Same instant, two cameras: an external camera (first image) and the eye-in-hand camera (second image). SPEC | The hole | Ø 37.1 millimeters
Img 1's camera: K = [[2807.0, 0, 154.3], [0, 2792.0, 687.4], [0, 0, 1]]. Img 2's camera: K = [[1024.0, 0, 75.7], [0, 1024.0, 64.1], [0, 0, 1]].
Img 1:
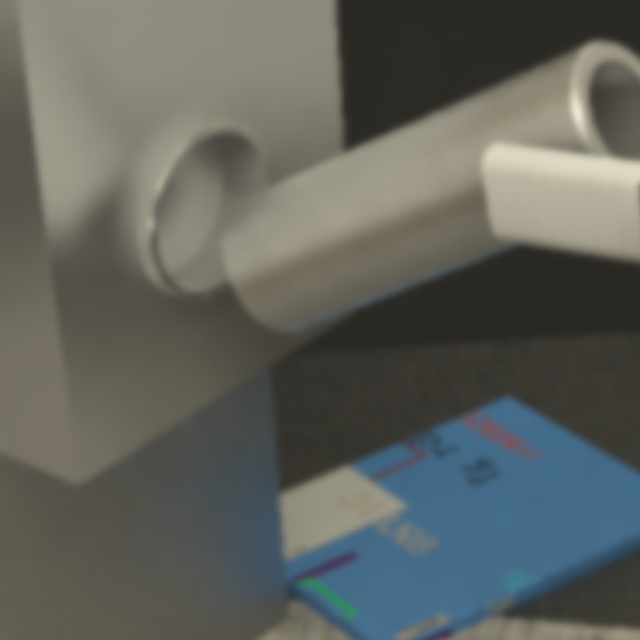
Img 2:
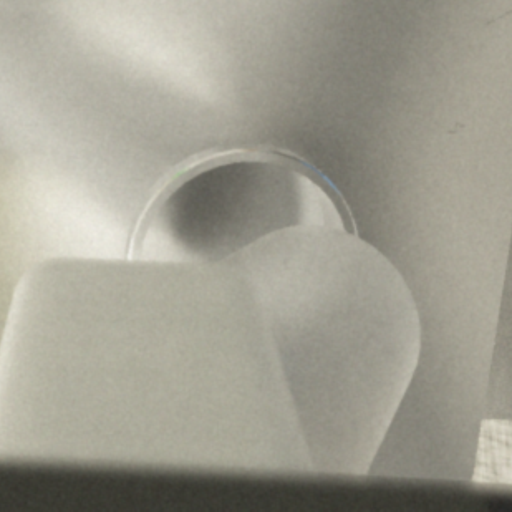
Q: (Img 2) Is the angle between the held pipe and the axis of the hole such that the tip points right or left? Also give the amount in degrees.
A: Right, 30°
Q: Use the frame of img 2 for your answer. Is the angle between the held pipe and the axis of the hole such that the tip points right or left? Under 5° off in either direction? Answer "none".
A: Right
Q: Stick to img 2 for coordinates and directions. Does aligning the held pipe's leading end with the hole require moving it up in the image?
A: Yes
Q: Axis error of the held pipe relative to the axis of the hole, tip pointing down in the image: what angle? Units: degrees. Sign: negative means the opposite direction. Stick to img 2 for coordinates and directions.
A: 11
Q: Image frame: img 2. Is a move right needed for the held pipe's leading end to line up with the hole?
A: No
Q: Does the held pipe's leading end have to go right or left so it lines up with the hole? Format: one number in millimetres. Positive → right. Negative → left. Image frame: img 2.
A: -6.5
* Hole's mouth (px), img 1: (213, 212)
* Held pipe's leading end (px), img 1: (273, 264)
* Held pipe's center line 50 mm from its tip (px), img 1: (440, 194)
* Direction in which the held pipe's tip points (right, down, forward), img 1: [-0.67, 0.19, 0.71]
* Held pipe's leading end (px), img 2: (314, 325)
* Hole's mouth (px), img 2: (244, 262)
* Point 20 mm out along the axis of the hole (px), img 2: (275, 312)
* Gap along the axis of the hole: 19.7 mm
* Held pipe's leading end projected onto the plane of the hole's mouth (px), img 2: (280, 275)
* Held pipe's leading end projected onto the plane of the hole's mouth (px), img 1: (208, 242)
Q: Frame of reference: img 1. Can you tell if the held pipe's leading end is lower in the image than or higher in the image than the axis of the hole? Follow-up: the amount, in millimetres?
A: Lower, 6.8 mm
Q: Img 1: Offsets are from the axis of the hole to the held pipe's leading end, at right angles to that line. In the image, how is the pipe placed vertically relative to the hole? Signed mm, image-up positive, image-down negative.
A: -6.8 mm
